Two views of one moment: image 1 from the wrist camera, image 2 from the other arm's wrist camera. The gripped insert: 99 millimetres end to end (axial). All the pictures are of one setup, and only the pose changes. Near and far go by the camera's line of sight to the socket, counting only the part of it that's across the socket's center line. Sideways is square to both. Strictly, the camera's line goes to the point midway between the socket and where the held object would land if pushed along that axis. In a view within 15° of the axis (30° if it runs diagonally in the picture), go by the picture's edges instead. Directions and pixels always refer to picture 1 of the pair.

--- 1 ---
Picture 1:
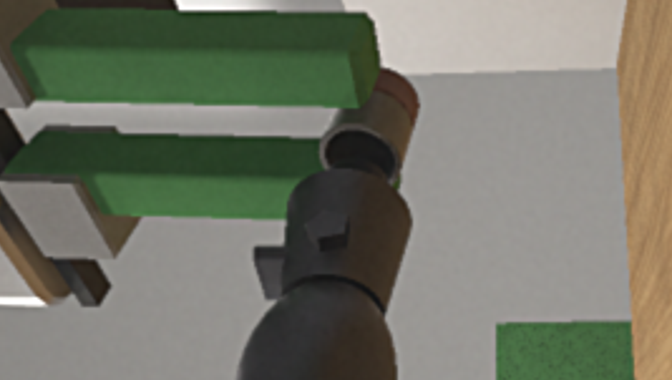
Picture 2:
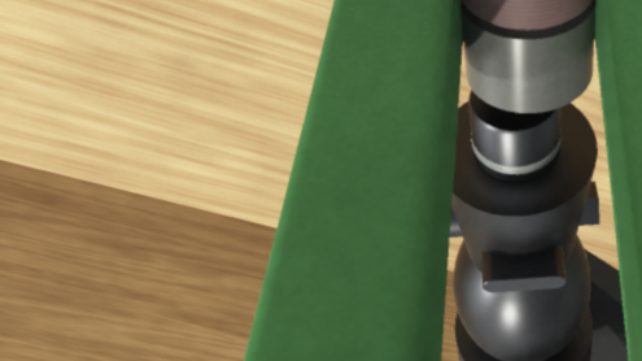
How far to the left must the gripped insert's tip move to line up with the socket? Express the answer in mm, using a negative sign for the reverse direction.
1.0
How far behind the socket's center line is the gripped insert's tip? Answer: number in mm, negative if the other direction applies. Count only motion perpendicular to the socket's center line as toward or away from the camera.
1.9
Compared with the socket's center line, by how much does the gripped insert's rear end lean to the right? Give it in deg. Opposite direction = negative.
5

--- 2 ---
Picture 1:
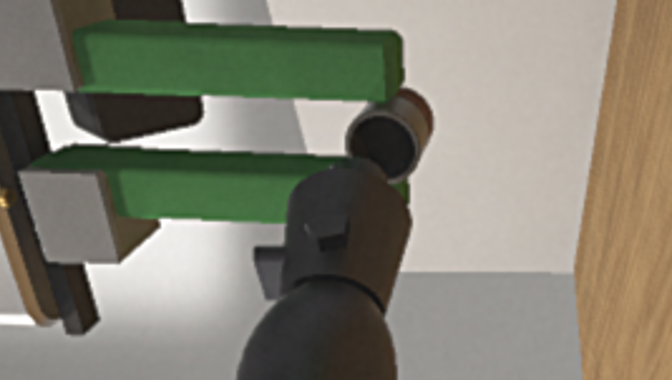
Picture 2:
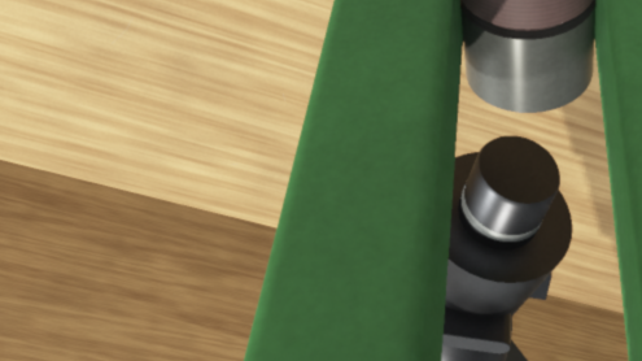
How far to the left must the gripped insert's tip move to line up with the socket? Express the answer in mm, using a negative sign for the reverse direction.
-1.9
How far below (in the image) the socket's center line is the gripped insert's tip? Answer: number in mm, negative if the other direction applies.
1.6
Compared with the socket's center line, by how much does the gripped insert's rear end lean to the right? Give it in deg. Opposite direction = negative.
4

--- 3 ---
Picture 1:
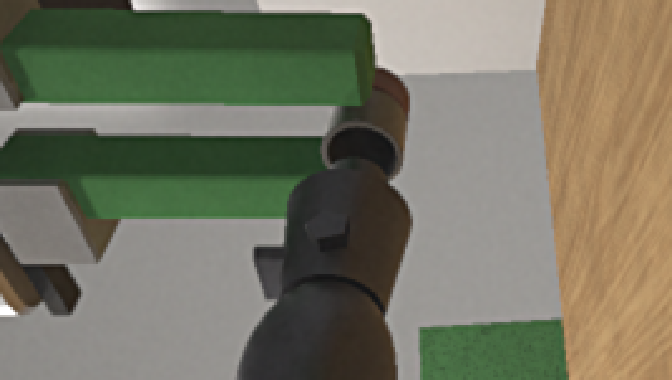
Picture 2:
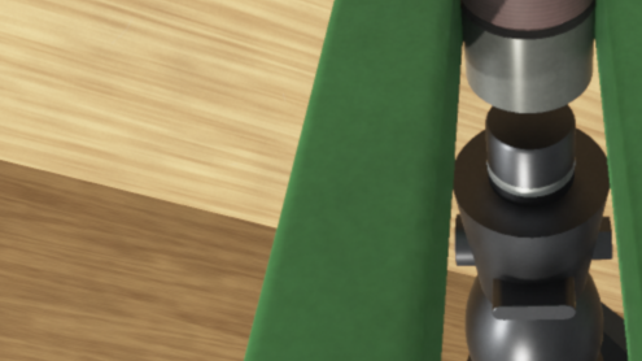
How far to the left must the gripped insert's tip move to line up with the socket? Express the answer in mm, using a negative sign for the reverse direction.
0.0
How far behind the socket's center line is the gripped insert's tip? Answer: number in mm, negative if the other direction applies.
0.0
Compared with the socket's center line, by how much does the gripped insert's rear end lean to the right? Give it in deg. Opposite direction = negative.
0

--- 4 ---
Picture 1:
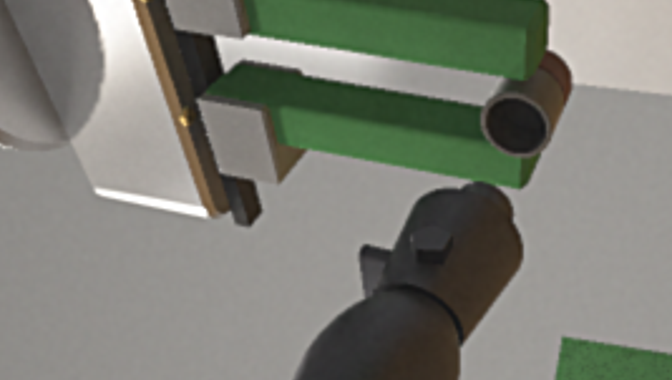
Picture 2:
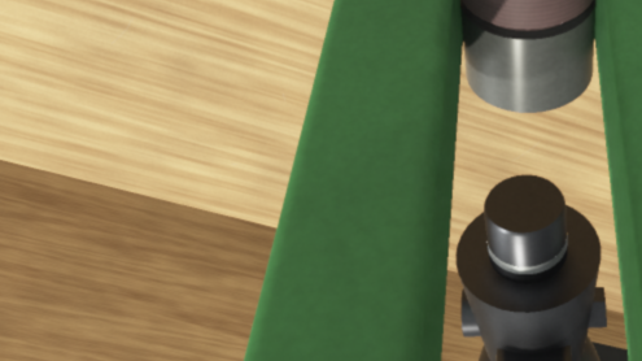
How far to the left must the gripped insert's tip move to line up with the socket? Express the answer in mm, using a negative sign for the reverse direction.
1.8
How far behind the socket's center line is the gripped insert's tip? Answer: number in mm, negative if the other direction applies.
0.6
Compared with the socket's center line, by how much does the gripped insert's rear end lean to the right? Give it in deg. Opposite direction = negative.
-3

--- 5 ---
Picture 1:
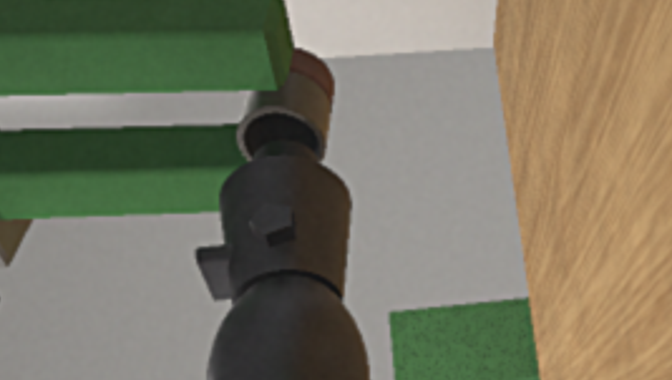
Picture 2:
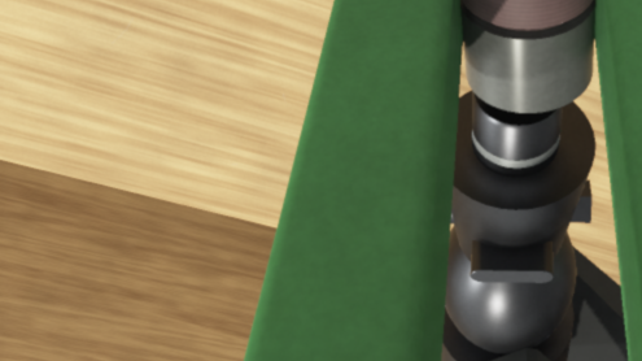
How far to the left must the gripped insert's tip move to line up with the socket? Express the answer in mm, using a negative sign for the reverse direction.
1.5
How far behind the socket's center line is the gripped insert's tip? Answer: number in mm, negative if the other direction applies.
1.1
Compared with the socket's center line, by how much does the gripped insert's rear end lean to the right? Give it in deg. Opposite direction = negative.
8

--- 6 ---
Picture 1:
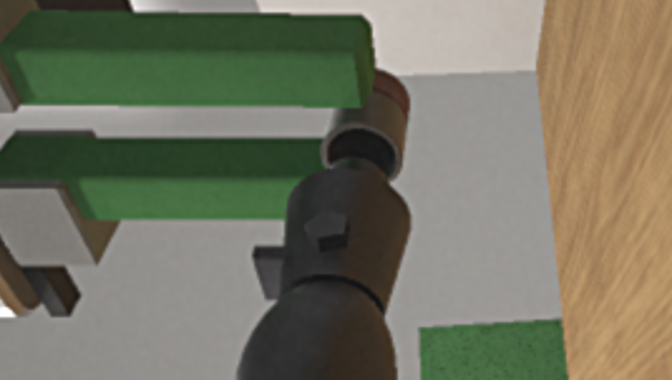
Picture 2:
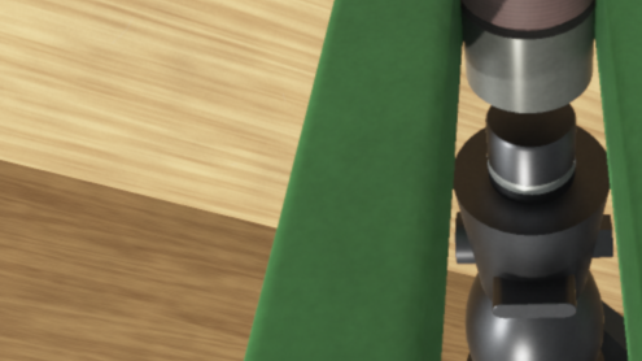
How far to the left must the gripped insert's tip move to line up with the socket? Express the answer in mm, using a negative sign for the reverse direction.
-0.1
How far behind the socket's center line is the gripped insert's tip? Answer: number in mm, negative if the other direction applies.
-0.1
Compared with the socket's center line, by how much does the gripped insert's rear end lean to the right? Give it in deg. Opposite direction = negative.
0
